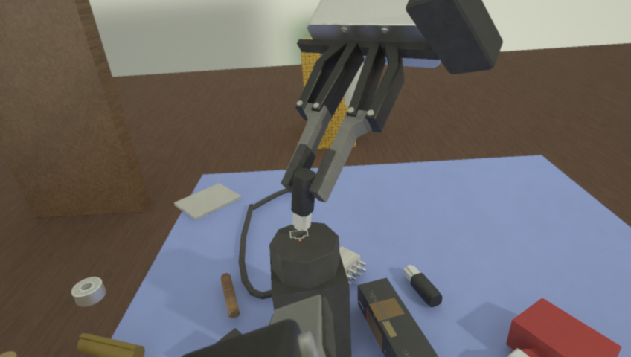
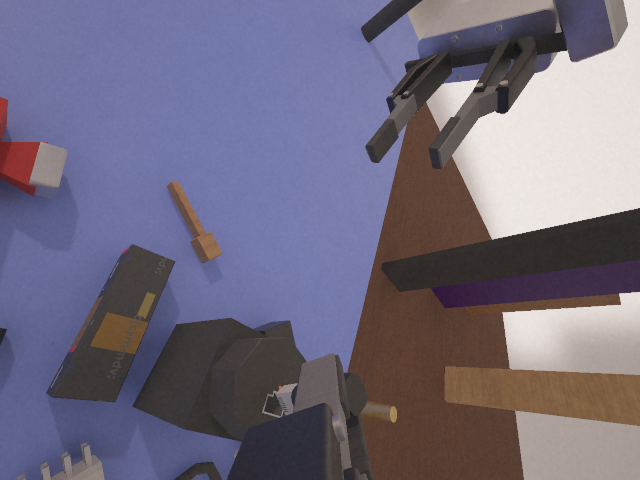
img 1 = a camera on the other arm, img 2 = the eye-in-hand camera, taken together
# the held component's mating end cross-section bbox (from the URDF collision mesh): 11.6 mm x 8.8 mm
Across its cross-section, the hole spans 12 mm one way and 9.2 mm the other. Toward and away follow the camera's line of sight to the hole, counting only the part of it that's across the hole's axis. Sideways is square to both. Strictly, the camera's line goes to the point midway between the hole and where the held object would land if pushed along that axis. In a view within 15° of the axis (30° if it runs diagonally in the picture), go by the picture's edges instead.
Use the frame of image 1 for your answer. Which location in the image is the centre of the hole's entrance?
(298, 233)
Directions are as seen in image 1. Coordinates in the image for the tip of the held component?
(301, 225)
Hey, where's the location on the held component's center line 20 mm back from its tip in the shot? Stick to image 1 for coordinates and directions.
(302, 204)
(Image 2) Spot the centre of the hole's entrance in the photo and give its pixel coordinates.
(274, 406)
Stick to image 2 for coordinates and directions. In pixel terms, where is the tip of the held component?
(284, 400)
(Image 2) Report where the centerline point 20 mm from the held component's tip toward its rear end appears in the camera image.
(311, 397)
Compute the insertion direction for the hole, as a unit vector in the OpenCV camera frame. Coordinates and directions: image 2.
[-0.74, 0.24, 0.63]
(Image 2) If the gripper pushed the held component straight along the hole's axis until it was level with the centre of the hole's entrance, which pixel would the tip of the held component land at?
(273, 398)
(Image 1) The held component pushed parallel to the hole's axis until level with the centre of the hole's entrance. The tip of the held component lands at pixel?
(302, 235)
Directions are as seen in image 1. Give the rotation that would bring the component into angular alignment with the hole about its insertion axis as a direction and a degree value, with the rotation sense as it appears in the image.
anticlockwise 41.0 deg
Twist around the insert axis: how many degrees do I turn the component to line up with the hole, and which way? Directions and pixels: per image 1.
41.0°, counterclockwise
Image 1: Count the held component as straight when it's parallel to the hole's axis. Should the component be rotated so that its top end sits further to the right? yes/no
no
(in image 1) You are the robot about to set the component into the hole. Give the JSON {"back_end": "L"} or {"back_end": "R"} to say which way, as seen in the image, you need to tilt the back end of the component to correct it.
{"back_end": "L"}
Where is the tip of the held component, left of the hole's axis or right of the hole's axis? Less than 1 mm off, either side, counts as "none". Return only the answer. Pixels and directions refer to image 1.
right
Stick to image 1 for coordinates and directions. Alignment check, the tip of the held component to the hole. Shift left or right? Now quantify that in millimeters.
2.5 mm left
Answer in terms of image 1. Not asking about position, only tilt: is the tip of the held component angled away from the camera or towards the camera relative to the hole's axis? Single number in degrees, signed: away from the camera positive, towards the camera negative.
7.6
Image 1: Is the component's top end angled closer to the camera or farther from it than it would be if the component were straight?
It's angled closer to the camera.
